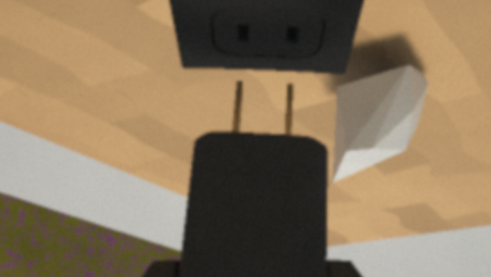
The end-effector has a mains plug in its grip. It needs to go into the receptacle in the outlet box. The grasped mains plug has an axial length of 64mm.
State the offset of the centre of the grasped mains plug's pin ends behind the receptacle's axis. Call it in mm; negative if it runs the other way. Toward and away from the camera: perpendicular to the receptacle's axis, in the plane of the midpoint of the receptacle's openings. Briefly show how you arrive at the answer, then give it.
Tip at [264, 88], receptacle at [267, 34]
Gap along the axis ≈ 13.8 mm
Pushed straight in, it lands at [266, 43]
Its miss has a component of 9.1 px away from the viewer
Scale that way ≈ 2.03 px/mm
Offset = 9.1 / 2.03 = 4.5 mm
Answer: 4.5
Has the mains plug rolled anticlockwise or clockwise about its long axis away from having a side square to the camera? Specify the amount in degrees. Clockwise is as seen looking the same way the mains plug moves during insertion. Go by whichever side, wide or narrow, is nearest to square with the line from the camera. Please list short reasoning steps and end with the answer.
Across its tip, its midline runs from [236, 87] to [292, 90]
Square to the camera, that would run from [236, 86] to [292, 90]
So it's rolled about 1° anticlockwise
Answer: 1° anticlockwise
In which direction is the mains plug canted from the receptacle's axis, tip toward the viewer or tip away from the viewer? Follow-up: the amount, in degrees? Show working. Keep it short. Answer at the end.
If it were straight, the mains plug would be seen about 62° from end-on
It's seen about 53° from end-on
Its rear end leans 62 - 53 = 9° toward the viewer, so its tip points away from the viewer
Answer: 9° away
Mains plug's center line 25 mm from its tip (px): [259, 173]
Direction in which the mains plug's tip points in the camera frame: [0.06, -0.92, 0.39]
